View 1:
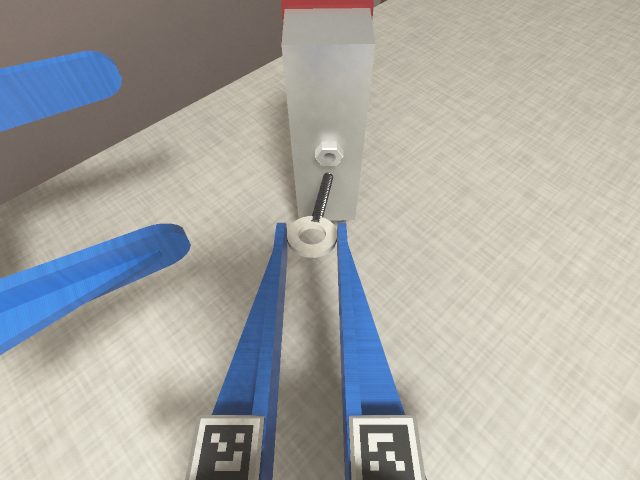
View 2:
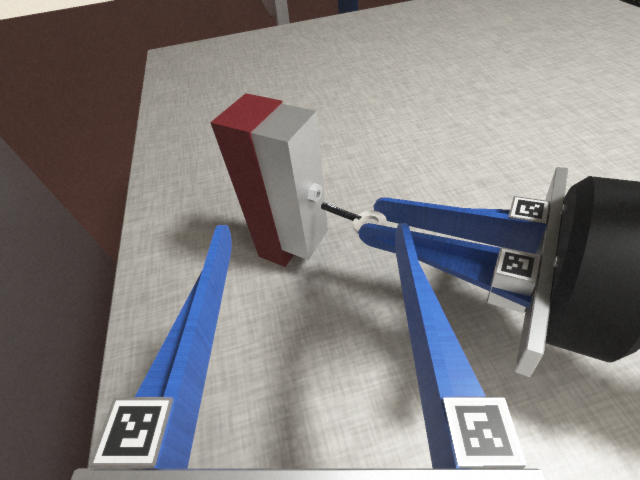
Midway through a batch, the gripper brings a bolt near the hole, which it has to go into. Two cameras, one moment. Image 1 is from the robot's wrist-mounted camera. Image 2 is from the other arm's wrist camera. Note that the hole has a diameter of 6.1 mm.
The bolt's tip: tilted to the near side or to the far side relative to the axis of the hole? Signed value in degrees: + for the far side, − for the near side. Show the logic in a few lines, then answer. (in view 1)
Tip at (328, 176)
30 mm back along its center line: (316, 221)
If it were straight, that would be at (329, 228)
The difference has a component of 5.9 px to the near side
At about 1.34 px/mm, that's 5.9 / 1.34 = 4.4 mm
Its back end leans asin(4.4 / 30) = 8° that way, so its tip points to the far side
Answer: 8
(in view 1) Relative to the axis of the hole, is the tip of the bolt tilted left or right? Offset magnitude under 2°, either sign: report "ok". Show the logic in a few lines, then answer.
Tip at (328, 176)
30 mm back along its center line: (316, 221)
If it were straight, that would be at (329, 228)
The difference has a component of 13.1 px left
At about 2.34 px/mm, that's 13.1 / 2.34 = 5.6 mm
Its back end leans asin(5.6 / 30) = 11° that way, so its tip points right
Answer: right
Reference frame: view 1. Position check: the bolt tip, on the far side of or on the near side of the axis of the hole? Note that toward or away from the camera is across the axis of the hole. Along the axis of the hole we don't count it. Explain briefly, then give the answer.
View 1: tip at (328, 176), hole at (329, 157)
View 2: tip at (322, 205), hole at (318, 194)
Let g be the gap along the axis, d the offset away from view 1's camera, and s the offset to the right in view 1
s ≈ -0.6 mm
In view 1 it looks 8.5 mm out along the axis: 0.71 g + 0.7 d = 8.5
In view 2 it looks 6.5 mm across the axis (down is positive): 0.66 d - 0.75 s = 6.5
Solving: g = 2.9 mm, d = 9.2 mm
Answer: far side
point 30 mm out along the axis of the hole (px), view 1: (330, 210)
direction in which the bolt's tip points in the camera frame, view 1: [0.19, -0.74, 0.64]
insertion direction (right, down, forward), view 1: [0.00, -0.84, 0.54]
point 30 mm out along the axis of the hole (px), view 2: (359, 206)
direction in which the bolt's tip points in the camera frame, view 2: [-0.76, -0.35, 0.55]
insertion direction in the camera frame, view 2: [-0.88, -0.31, 0.35]
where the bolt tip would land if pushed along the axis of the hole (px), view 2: (319, 204)
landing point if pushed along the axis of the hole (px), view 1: (328, 171)
